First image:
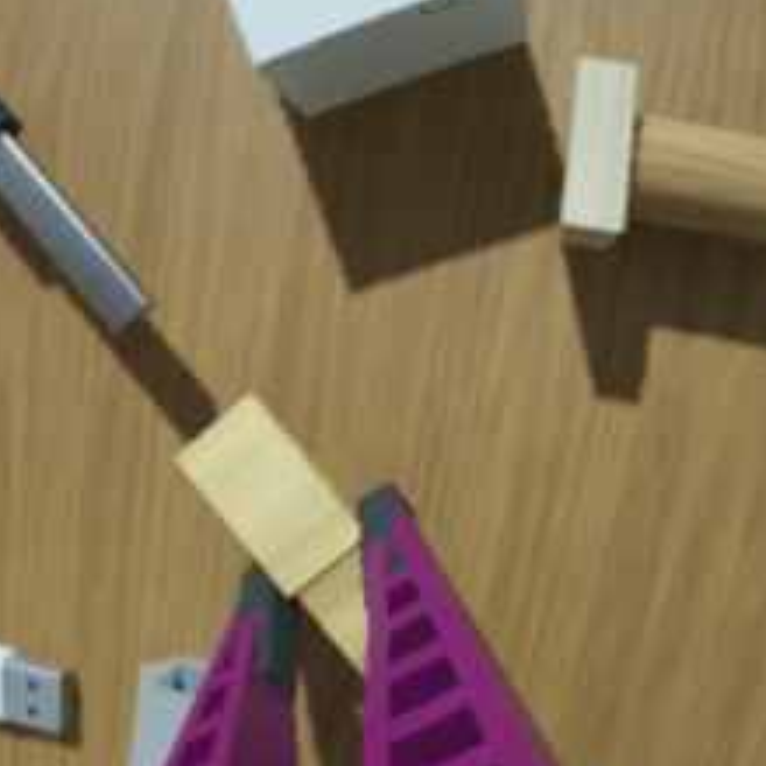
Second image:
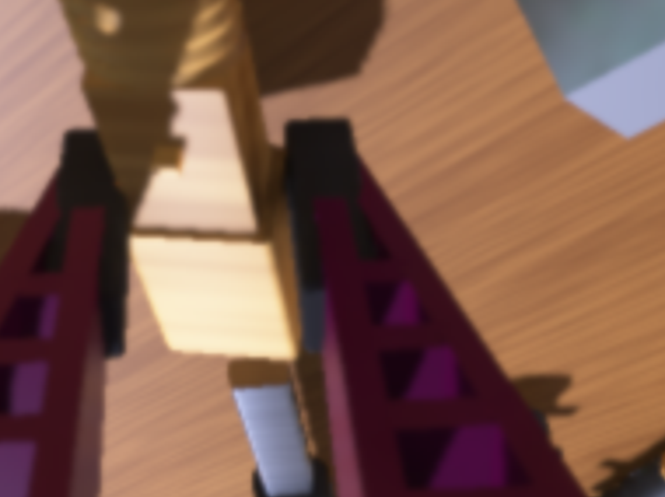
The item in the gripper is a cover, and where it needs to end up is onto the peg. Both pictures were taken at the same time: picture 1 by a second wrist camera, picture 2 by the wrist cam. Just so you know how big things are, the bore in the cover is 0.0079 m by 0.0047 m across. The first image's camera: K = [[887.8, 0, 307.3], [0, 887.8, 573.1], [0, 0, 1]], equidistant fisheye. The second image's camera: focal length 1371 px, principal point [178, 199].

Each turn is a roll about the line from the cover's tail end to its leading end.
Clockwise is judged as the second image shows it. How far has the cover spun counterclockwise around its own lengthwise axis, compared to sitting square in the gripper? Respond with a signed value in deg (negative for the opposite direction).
-10.5

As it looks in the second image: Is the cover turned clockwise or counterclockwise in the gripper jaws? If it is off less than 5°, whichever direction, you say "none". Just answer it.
clockwise

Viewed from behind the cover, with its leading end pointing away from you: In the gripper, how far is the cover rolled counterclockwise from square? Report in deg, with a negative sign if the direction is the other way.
-10.5

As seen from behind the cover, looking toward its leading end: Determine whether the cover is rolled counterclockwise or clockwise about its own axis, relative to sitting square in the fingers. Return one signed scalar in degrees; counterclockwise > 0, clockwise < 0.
-10.5
